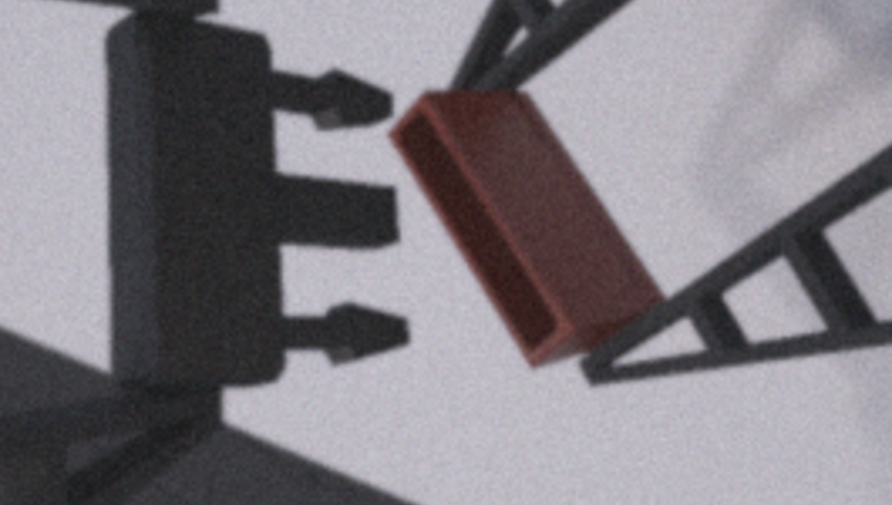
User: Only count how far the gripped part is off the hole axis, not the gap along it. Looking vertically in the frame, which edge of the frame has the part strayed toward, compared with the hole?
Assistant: The top edge

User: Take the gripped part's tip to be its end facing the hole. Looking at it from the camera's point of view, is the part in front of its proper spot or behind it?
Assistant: behind

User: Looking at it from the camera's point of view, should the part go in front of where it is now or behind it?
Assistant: front

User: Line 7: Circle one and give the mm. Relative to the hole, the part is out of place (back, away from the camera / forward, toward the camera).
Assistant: Back, away from the camera, 1 mm

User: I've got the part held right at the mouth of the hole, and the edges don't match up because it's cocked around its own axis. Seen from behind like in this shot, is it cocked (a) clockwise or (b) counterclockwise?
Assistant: a

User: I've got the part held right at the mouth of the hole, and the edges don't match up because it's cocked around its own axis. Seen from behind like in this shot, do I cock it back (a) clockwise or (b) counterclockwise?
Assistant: b

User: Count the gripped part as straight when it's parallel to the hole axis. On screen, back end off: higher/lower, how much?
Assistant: Higher, 10°

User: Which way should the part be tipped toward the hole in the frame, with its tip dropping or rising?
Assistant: rising

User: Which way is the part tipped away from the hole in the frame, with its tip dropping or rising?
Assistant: dropping

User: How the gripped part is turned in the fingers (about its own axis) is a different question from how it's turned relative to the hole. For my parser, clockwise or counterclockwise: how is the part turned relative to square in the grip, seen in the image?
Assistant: counterclockwise

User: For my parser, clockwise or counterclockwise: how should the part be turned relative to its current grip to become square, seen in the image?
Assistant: clockwise

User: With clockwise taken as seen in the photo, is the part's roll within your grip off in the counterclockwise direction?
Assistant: Yes

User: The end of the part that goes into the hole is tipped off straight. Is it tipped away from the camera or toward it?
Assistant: toward
